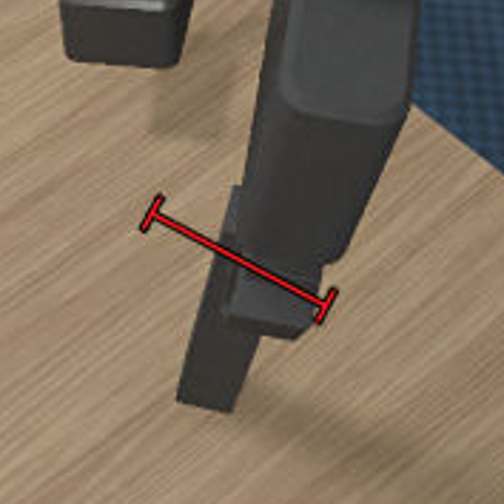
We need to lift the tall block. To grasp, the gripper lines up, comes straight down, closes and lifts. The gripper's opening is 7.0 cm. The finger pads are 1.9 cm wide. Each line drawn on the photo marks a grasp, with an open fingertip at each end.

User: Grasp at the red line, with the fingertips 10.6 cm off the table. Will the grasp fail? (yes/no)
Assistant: no
